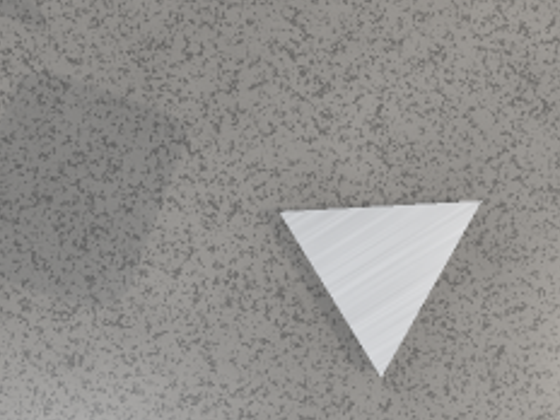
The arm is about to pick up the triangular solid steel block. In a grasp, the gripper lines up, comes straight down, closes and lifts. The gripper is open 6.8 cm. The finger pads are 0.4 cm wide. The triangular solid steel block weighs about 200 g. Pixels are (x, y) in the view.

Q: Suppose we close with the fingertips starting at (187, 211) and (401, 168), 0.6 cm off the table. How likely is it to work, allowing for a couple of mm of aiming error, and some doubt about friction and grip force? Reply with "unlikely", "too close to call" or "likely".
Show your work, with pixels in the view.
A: Way in: clear.
Between the pads: nothing. They close 0.5 cm to the side of it.
Answer: unlikely
